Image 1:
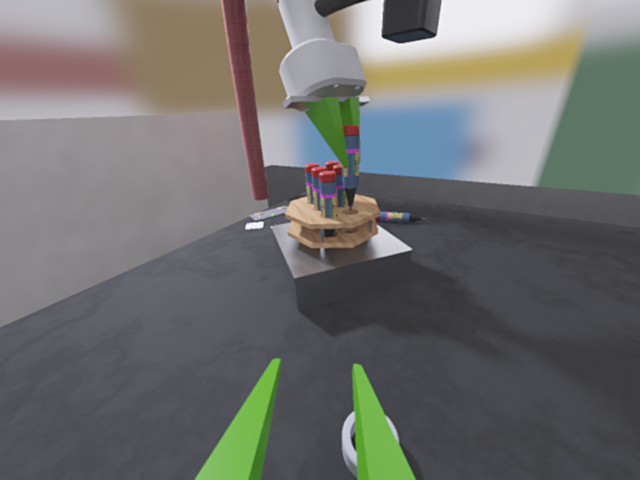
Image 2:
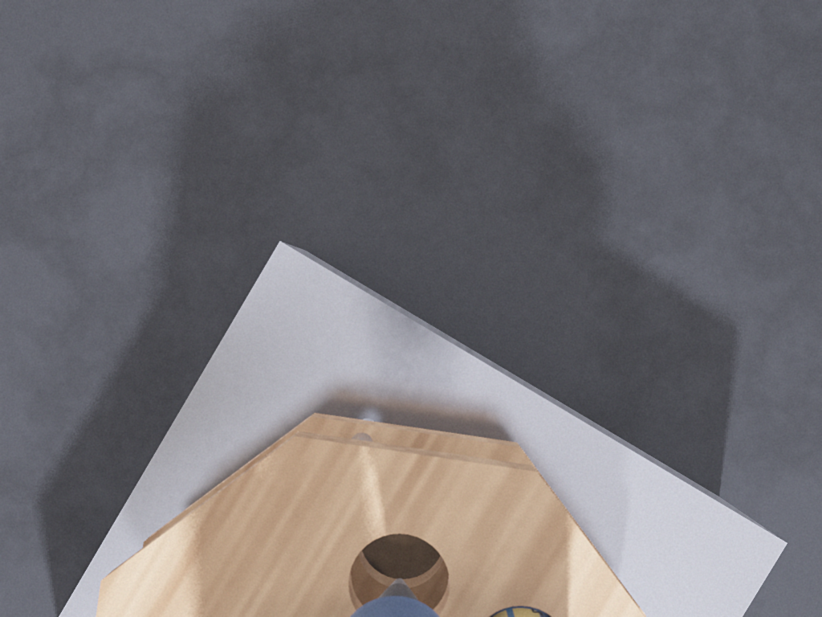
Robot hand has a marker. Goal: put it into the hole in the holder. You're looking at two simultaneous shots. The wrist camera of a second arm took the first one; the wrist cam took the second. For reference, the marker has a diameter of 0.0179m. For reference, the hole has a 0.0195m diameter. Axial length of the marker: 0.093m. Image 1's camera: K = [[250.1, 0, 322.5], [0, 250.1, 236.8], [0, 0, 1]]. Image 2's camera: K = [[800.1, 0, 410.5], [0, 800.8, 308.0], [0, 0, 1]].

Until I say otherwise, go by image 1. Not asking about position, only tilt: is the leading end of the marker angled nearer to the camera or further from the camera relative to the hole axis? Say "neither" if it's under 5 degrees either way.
neither
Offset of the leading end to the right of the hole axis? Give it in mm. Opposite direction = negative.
1
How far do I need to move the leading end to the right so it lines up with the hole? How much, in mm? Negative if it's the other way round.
-1
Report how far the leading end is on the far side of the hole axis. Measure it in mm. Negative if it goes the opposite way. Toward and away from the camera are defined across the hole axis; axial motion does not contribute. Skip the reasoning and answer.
0
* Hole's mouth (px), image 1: (350,211)
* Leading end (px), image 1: (350,210)
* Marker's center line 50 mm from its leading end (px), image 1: (350,167)
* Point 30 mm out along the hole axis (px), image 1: (350,186)
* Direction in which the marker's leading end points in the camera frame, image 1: [0.05, 0.89, 0.45]
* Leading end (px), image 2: (399,582)
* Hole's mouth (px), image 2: (399,584)
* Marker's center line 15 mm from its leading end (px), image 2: (397,614)
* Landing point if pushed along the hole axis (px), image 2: (399,580)
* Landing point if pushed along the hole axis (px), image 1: (350,211)
